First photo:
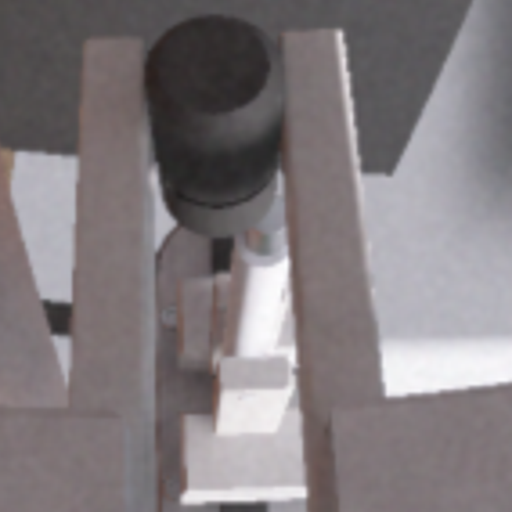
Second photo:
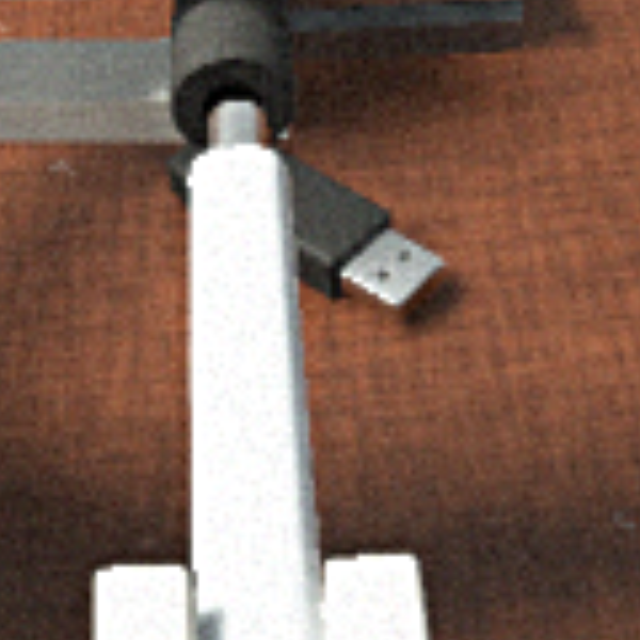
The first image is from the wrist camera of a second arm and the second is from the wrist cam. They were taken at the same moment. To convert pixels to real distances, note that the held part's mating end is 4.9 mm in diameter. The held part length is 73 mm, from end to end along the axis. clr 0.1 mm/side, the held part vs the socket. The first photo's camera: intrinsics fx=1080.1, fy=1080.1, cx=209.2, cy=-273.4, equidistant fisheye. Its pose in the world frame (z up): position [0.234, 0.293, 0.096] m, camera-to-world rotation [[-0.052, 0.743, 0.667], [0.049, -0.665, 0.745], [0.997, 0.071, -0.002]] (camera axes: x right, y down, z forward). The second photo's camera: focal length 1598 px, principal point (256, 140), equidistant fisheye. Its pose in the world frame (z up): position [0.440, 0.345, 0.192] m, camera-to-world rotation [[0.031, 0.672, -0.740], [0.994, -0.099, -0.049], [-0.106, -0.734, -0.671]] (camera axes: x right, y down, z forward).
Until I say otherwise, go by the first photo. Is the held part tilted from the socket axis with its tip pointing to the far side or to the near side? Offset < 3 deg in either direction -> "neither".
neither
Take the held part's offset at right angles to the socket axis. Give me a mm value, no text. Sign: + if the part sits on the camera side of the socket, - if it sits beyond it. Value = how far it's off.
-0.8
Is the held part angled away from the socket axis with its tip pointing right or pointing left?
Right
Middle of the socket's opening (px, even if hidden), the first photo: (218, 186)
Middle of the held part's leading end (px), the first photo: (268, 213)
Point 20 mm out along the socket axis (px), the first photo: (221, 255)
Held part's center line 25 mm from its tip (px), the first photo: (255, 284)
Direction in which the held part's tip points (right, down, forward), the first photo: [0.02, -0.74, -0.67]
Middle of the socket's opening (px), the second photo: (232, 107)
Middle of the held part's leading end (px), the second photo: (237, 122)
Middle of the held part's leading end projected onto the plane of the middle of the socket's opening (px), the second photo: (236, 60)
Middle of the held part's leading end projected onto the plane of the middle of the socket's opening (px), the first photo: (270, 179)
